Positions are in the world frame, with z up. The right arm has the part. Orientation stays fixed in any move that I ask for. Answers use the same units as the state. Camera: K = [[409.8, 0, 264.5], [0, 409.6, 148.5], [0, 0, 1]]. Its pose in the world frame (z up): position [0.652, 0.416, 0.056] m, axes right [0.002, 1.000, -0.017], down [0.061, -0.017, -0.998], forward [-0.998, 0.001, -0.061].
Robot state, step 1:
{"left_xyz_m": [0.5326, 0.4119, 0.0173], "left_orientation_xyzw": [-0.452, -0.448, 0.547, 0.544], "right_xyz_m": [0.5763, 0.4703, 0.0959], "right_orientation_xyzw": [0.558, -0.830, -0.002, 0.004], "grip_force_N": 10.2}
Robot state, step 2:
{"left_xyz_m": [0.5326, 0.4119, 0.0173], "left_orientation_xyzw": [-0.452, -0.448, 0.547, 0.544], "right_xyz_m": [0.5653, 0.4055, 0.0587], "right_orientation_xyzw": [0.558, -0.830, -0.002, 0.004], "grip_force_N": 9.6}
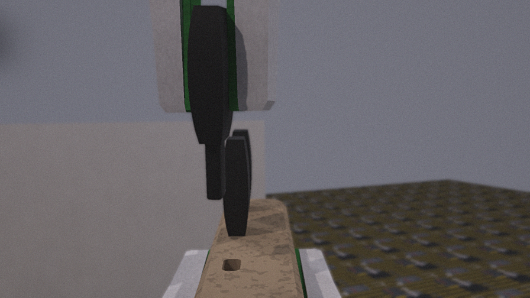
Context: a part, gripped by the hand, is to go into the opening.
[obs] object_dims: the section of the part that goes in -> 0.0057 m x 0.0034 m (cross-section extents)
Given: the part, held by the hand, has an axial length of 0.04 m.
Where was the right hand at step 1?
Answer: [0.5763, 0.4703, 0.0959]

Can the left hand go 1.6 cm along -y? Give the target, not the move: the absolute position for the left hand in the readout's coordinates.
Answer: [0.5326, 0.3959, 0.0173]

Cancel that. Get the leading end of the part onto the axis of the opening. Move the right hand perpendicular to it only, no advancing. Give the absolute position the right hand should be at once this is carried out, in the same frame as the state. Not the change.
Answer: [0.5639, 0.4084, 0.0588]
